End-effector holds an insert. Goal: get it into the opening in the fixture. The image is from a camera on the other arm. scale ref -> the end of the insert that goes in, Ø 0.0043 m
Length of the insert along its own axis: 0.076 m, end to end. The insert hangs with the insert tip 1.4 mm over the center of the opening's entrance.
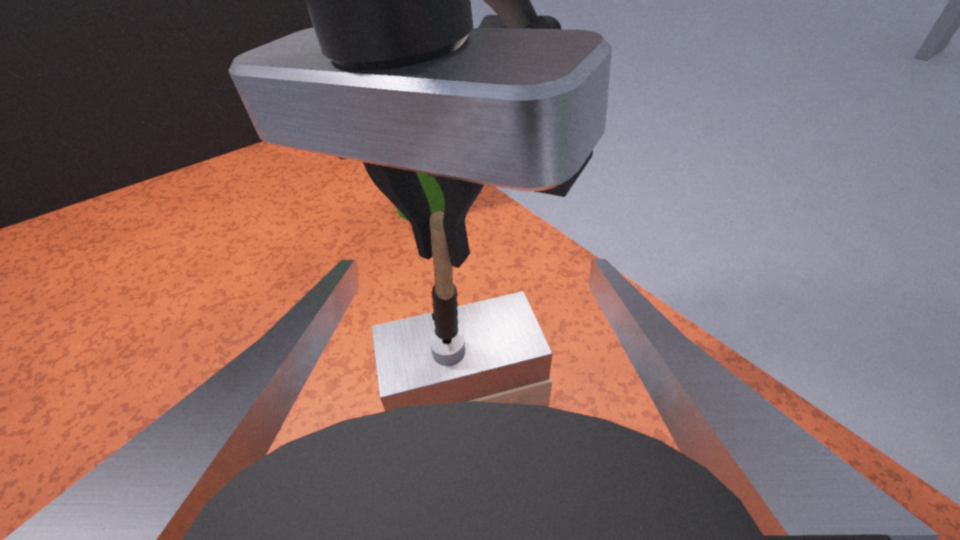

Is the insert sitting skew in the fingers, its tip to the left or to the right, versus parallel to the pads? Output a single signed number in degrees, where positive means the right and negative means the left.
-9

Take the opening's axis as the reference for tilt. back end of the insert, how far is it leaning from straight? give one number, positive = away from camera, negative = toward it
-3°

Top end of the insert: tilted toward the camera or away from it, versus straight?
Toward

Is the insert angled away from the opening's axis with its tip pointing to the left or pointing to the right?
left

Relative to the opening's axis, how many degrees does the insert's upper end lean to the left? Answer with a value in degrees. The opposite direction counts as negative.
-3
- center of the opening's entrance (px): (447, 340)
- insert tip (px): (447, 338)
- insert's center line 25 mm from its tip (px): (445, 307)
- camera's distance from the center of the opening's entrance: 22.4 cm
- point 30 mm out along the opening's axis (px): (440, 300)
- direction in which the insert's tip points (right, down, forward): [-0.02, 0.68, 0.73]
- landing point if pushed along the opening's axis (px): (447, 340)
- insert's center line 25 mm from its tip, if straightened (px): (442, 305)
